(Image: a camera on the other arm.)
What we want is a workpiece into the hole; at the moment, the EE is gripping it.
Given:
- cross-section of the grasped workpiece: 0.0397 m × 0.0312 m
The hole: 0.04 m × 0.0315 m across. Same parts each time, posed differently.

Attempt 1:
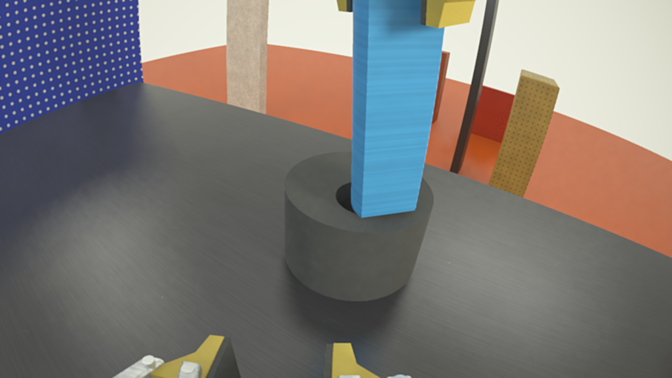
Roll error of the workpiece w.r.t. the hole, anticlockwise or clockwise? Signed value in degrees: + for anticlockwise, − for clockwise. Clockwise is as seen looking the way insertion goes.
-32
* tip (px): (383, 200)
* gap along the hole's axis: 5.3 mm

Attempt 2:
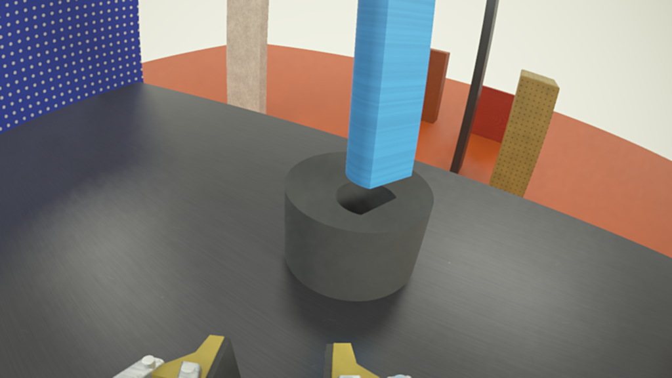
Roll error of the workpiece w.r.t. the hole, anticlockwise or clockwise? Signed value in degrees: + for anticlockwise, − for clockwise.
-7
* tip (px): (378, 173)
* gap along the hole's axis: 20.9 mm

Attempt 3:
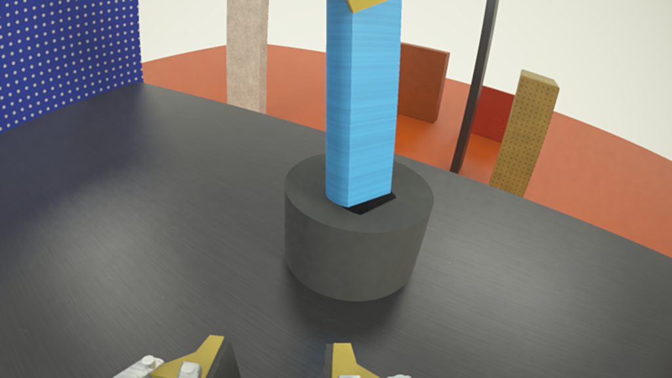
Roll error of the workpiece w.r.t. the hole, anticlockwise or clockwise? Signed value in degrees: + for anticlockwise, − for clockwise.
-7
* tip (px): (358, 192)
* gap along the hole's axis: 6.8 mm

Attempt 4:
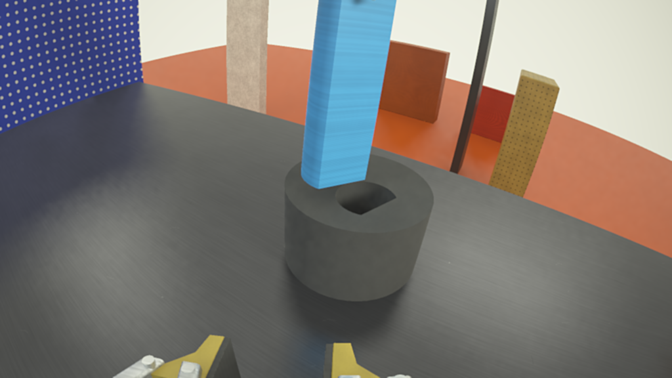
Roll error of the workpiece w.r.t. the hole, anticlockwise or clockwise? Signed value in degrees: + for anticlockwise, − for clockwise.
-11
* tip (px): (333, 174)
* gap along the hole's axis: 13.4 mm

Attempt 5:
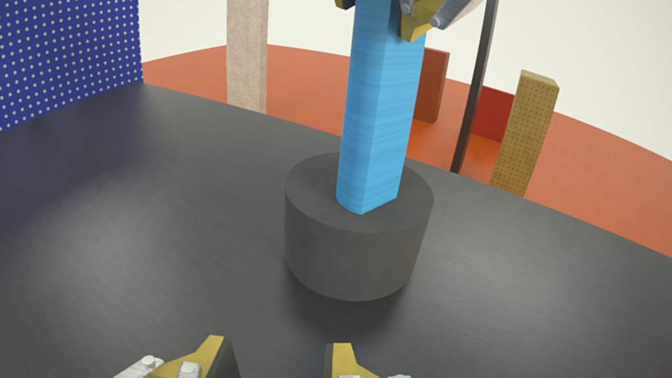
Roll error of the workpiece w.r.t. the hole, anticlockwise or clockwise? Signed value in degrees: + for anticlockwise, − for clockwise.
0
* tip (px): (366, 197)
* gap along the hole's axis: 0.2 mm

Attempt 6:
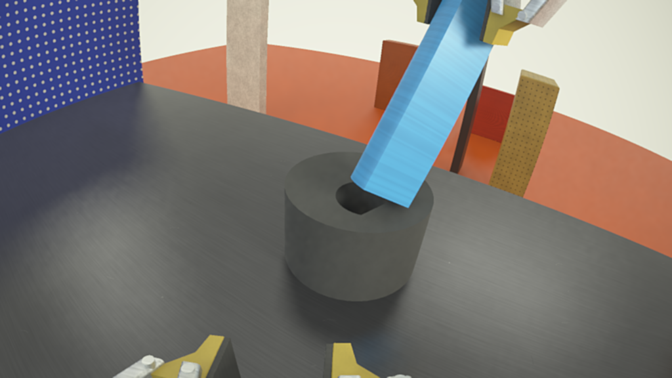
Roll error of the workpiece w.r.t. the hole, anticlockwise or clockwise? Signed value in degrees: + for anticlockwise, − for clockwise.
-30
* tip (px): (379, 191)
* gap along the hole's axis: 9.7 mm
